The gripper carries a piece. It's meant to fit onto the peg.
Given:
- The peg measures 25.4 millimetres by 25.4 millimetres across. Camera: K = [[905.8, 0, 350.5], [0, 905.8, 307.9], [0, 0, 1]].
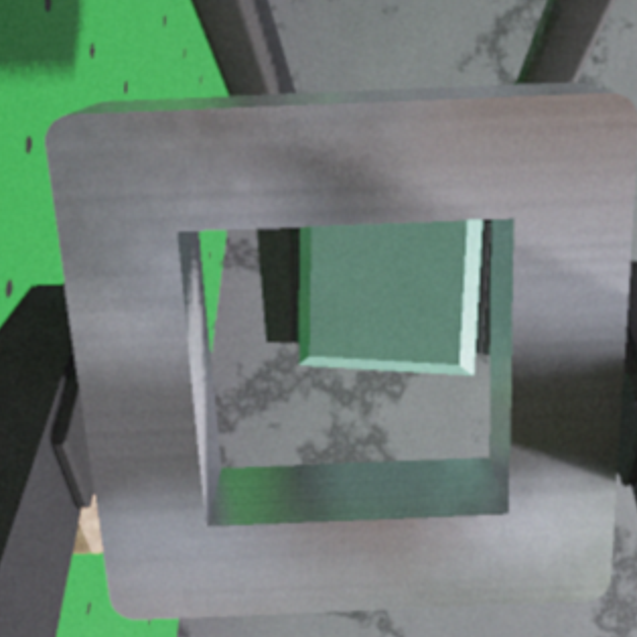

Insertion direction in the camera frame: [0.13, -0.22, 0.97]
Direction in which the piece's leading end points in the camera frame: [-0.01, -0.31, 0.95]

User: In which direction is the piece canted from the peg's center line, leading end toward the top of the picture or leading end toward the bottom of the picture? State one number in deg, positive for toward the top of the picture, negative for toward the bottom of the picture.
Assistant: 5.5

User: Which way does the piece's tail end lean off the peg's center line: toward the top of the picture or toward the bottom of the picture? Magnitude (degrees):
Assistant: Down, 5.5°

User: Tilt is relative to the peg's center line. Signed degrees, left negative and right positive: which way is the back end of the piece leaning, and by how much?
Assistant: +8.1°

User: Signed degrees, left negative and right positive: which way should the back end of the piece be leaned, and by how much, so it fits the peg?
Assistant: -8.1°

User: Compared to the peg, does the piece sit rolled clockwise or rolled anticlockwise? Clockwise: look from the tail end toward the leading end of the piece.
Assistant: Anticlockwise

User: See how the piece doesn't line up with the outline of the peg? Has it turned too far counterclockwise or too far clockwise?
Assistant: counterclockwise
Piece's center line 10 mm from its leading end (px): x=351, y=370
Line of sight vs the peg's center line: 12.4°
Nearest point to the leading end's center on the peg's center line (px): x=365, y=333

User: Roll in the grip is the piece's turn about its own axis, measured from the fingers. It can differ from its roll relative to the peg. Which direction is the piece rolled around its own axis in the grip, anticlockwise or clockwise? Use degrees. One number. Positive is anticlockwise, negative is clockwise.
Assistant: 0.0
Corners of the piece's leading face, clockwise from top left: x=79, y=101, x=601, y=81, x=579, y=535, x=137, y=553
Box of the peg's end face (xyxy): [309, 207, 468, 365]
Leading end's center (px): x=350, y=336
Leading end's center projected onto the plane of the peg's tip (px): x=374, y=289

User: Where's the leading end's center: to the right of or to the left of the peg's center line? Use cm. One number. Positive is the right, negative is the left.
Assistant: -0.17

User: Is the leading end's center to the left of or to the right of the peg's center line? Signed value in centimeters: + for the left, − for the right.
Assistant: 0.17
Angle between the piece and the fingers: 24.0°
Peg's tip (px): x=386, y=286
